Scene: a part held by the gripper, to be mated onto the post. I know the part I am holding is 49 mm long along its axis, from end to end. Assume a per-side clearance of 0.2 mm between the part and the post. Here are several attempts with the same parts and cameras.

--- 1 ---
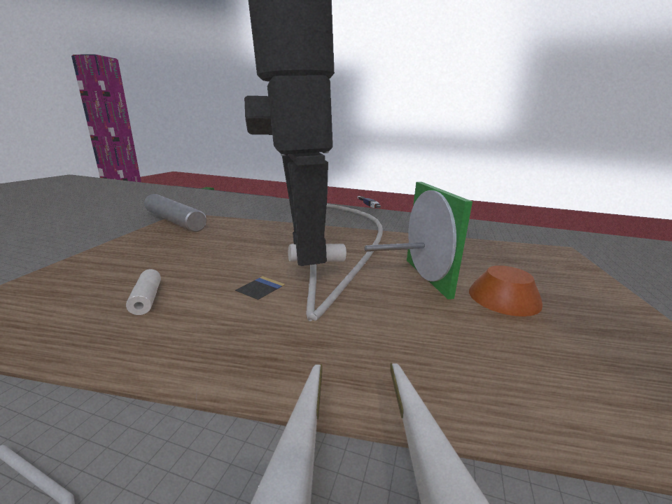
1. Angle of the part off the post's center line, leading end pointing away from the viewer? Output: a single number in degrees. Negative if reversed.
6

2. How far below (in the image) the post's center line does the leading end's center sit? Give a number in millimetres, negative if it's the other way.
2.6
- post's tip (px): (364, 248)
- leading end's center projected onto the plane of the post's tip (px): (362, 251)

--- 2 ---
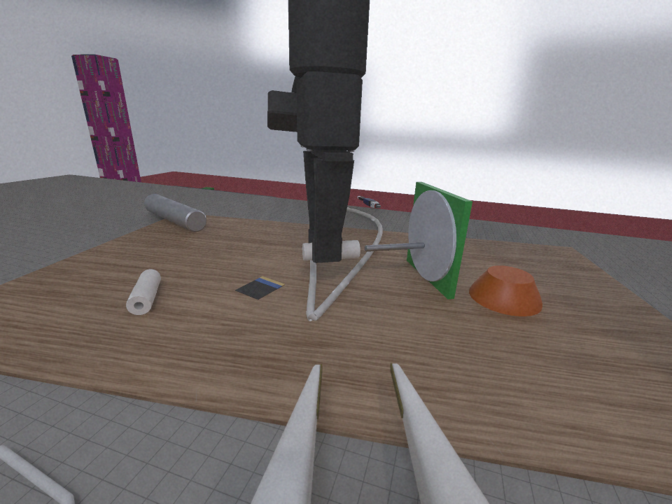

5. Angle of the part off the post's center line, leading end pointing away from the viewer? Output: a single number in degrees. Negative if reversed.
0

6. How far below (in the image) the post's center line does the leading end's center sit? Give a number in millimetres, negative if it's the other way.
0.0
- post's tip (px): (364, 248)
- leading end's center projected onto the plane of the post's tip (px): (364, 248)

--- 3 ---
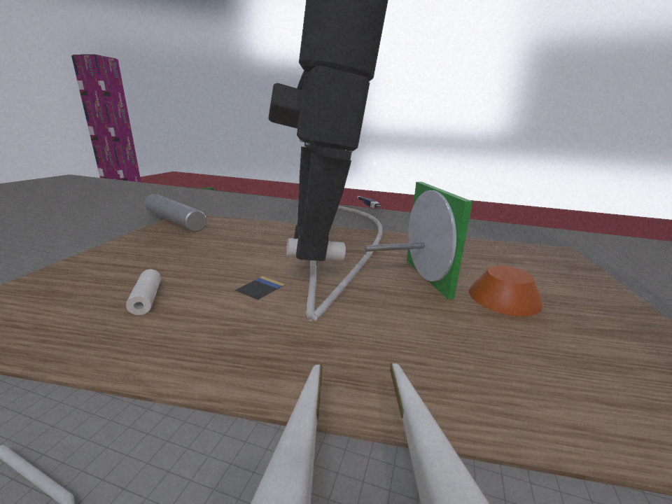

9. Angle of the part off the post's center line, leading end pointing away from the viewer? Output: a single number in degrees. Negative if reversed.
3

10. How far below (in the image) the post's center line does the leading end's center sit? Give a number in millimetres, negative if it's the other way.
1.6
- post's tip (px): (364, 248)
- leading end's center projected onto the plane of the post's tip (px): (364, 250)

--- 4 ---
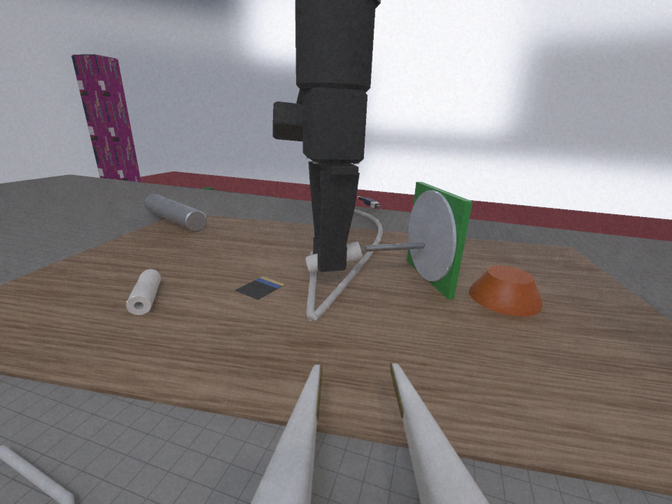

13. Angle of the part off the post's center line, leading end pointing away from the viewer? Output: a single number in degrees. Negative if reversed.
-13

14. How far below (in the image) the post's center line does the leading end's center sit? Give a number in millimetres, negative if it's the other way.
0.8
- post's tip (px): (364, 248)
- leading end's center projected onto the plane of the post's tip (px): (365, 249)

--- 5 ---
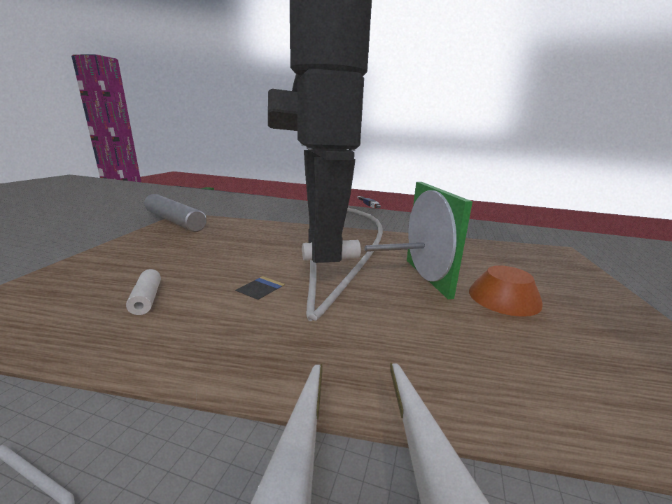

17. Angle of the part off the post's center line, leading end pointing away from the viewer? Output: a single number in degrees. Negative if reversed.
0

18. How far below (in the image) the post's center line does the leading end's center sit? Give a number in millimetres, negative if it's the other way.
0.0
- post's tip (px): (364, 248)
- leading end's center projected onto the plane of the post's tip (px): (365, 248)

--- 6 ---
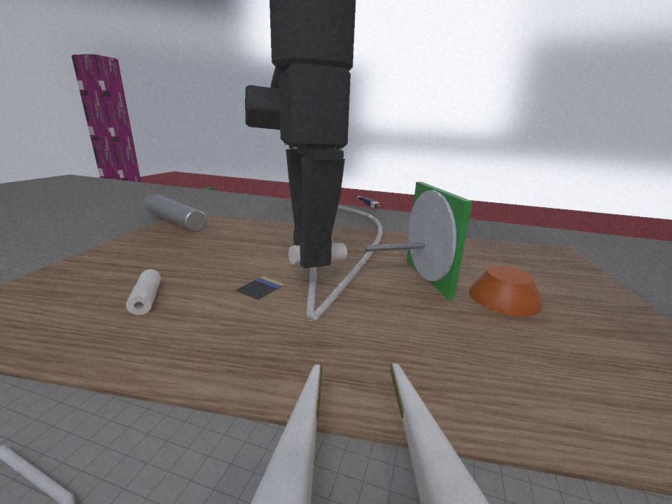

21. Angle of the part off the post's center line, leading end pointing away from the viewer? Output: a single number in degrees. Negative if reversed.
22

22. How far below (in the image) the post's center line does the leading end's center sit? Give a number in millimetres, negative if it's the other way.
1.7
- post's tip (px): (364, 248)
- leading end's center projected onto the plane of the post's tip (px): (364, 250)

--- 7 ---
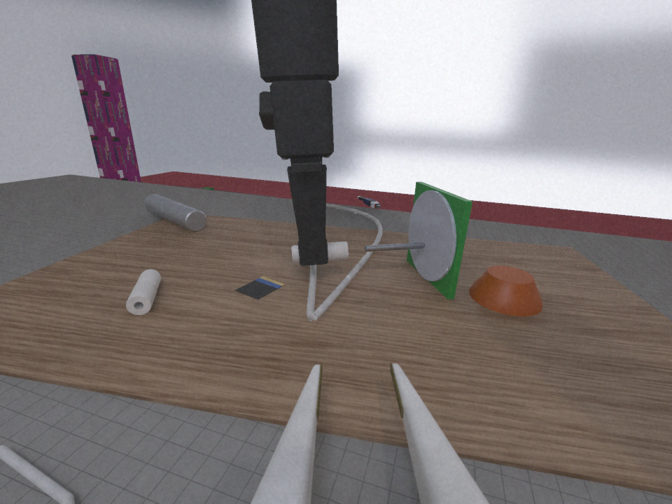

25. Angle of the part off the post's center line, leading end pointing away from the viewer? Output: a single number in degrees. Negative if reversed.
-9

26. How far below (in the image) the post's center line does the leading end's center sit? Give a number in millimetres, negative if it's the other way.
0.6
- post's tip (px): (364, 248)
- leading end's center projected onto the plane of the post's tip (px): (364, 249)

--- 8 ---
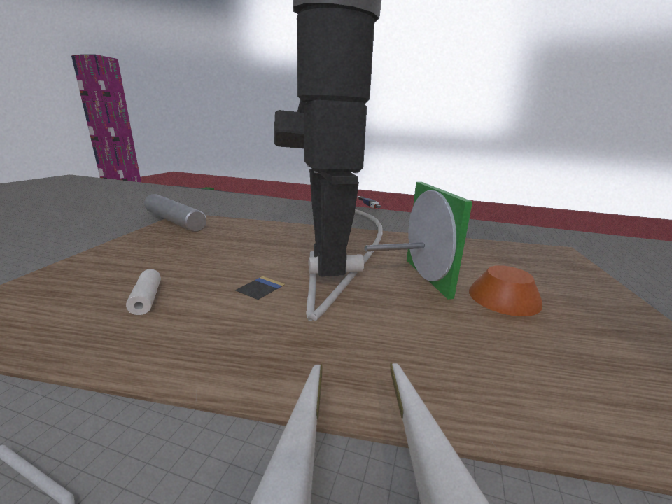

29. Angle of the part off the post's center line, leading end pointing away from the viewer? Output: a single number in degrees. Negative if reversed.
-1

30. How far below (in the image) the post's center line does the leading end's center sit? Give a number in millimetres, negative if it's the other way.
13.0
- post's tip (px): (364, 248)
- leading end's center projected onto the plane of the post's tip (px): (362, 263)
